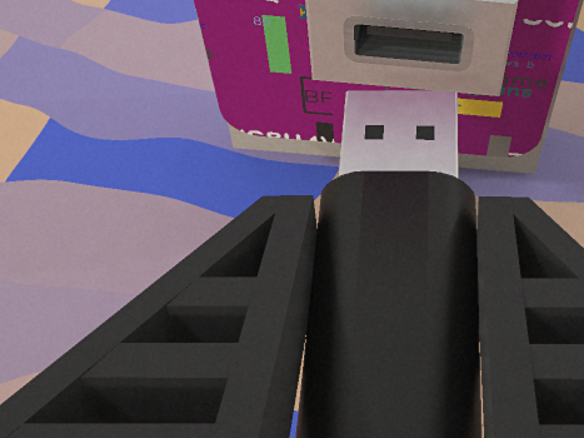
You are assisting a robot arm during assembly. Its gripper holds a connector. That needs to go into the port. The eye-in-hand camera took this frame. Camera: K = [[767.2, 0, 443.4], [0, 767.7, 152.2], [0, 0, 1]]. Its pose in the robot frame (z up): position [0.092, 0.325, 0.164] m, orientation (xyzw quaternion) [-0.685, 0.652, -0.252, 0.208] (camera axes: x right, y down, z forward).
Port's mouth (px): [408, 44]
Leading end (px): [402, 102]
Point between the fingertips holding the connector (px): [396, 223]
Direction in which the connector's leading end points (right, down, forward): [0.00, -0.83, 0.56]
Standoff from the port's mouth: 7.4 mm
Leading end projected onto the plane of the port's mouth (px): [407, 54]
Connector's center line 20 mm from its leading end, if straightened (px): [384, 261]

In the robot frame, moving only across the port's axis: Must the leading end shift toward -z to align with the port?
No

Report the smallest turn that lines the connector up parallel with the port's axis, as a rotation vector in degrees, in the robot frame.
[0, 4, -3]

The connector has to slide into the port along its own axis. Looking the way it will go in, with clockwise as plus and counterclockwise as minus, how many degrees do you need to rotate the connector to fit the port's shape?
+3.7°

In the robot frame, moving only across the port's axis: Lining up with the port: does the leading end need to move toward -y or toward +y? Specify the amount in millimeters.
0.0 mm

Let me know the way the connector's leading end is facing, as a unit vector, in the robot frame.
[1.00, 0.03, 0.07]

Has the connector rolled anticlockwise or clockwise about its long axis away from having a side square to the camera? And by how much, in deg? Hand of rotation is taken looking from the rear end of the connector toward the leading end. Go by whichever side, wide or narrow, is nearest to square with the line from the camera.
Anticlockwise, 3.5°

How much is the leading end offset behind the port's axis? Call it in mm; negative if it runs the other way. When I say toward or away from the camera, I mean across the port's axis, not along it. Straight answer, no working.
1.6

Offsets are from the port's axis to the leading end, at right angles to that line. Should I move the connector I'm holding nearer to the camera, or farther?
I should move it nearer.

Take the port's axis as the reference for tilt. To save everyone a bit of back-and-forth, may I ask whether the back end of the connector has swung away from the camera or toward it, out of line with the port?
Away

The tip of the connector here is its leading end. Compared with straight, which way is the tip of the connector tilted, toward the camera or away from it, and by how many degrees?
Toward the camera, 3.8°

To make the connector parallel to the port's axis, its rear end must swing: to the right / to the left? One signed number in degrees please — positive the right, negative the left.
-3.4

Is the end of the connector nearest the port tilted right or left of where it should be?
left
